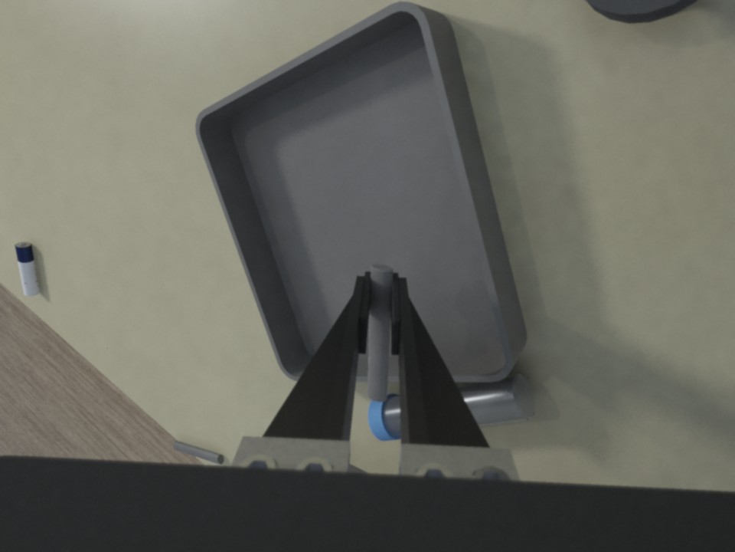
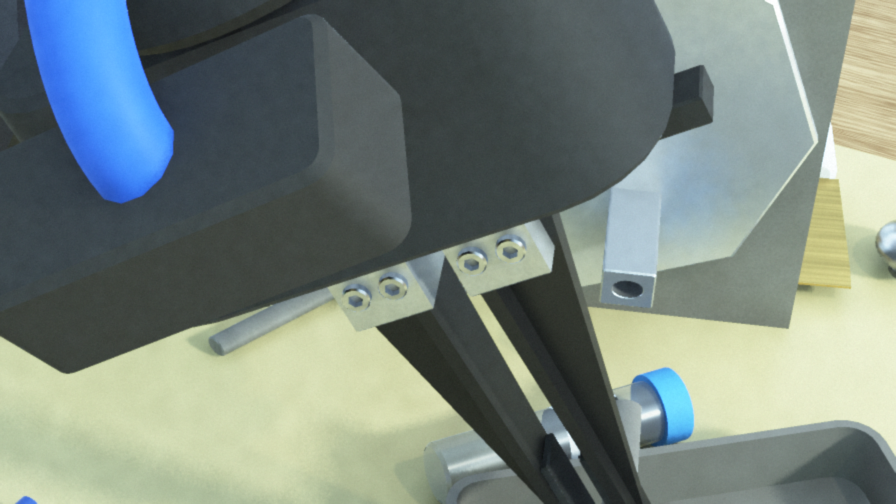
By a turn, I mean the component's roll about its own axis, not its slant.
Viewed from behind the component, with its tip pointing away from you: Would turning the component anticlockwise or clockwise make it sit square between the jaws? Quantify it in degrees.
Anticlockwise, 29 degrees
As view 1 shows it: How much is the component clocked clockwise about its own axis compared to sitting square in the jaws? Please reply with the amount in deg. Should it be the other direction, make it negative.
29
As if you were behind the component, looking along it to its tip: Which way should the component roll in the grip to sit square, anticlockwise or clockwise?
Anticlockwise
